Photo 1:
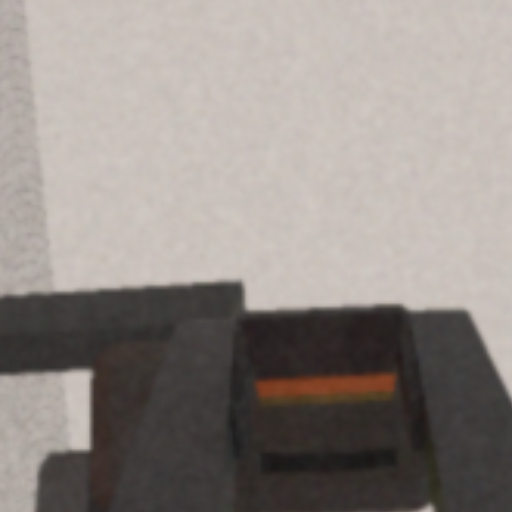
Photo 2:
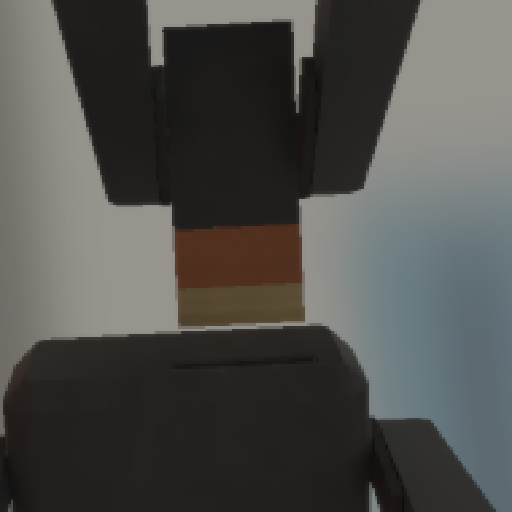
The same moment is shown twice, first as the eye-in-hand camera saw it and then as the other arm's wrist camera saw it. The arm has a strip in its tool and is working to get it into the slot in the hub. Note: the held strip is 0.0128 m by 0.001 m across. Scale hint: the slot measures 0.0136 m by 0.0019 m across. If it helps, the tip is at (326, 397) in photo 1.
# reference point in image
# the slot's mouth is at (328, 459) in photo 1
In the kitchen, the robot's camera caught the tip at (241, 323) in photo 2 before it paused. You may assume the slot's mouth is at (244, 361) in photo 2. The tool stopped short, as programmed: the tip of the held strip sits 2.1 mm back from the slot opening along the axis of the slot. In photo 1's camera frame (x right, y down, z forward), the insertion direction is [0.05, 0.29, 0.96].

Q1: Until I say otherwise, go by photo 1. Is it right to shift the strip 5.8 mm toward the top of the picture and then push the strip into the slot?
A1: No. That move goes the wrong way. Swing the strip's tail end 5 deg toward the bottom of the picture, pivoting on its tip. Shift the strip 5.8 mm toward the bottom of the picture. Then slide it straight in.
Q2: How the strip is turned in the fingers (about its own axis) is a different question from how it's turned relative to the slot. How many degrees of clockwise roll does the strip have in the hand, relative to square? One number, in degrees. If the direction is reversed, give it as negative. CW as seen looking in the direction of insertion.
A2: 0
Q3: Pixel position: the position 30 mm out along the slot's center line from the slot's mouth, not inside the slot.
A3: (325, 427)
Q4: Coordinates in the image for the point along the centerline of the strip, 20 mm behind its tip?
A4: (323, 344)
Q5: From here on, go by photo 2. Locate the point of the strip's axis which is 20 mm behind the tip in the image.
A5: (231, 126)
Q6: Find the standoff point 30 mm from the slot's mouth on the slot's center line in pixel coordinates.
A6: (231, 51)
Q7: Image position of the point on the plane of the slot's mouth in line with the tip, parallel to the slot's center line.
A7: (241, 343)
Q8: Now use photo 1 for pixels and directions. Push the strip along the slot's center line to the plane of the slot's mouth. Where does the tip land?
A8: (326, 400)
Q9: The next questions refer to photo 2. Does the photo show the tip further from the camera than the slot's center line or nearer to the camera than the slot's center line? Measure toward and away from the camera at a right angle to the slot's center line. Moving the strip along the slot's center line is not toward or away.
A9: Further
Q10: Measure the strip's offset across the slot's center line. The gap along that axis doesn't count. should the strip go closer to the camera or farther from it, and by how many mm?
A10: closer to the camera, 5.8 mm
